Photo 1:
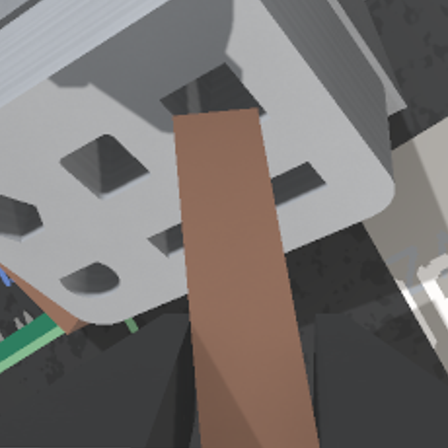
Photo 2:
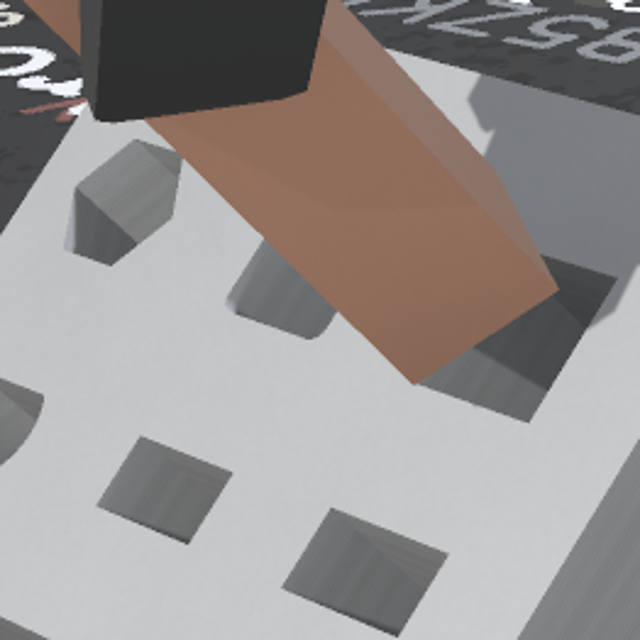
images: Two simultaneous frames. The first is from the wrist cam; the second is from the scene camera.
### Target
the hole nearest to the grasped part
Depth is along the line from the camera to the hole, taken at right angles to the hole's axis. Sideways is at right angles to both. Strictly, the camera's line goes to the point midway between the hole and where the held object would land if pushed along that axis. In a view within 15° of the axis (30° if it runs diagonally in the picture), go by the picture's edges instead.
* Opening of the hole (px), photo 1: (215, 109)
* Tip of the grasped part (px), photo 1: (217, 145)
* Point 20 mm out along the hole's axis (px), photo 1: (211, 182)
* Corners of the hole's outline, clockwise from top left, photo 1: (158, 100), (225, 62), (271, 117), (206, 151)
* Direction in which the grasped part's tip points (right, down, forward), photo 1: [-0.09, -0.79, 0.60]
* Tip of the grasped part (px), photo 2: (454, 277)
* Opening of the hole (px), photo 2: (513, 330)
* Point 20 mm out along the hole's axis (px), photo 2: (393, 214)
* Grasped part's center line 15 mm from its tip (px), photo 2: (377, 196)
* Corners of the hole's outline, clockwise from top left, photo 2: (498, 241), (618, 278), (528, 423), (410, 381)
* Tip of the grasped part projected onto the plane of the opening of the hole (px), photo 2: (515, 336)
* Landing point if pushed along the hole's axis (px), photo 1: (219, 109)

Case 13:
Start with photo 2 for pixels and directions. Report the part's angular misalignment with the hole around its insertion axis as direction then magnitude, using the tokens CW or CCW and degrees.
CW 33

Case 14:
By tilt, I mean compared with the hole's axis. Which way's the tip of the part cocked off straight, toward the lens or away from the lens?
Away

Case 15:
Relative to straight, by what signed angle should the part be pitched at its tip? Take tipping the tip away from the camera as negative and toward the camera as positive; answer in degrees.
+8°

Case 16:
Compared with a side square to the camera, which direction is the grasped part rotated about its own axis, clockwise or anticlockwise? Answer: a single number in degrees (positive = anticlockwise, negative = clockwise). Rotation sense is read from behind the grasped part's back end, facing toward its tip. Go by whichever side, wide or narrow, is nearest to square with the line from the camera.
-13

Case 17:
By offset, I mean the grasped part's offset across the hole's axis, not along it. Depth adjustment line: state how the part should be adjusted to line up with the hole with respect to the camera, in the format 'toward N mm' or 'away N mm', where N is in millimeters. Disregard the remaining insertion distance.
away 0.7 mm

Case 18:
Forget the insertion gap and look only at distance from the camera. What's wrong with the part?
Too close to the camera.
